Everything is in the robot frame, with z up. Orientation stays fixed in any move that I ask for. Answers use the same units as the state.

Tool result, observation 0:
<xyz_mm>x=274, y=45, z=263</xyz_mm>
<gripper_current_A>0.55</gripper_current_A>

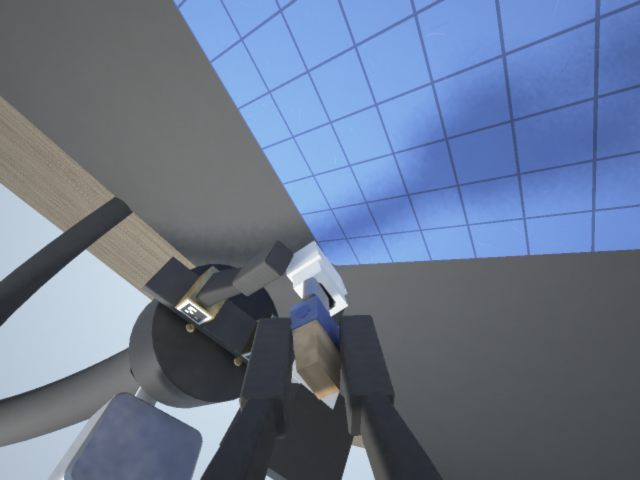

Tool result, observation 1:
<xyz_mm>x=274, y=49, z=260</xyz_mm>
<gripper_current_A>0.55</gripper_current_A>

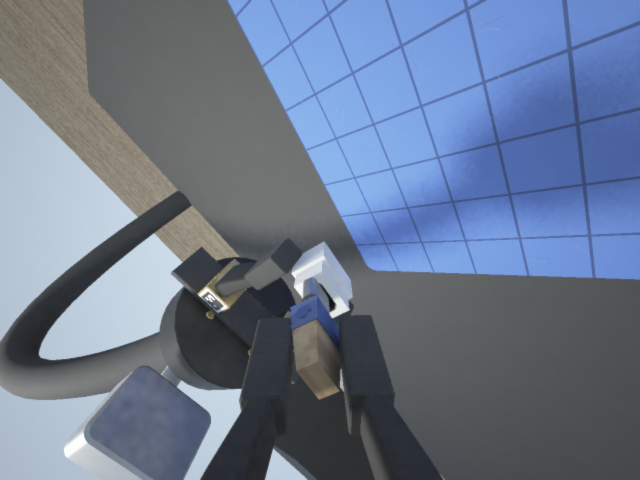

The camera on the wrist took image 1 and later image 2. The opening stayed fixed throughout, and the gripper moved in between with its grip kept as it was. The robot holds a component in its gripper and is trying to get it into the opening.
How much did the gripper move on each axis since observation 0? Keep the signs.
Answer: x=0, y=4, z=-3
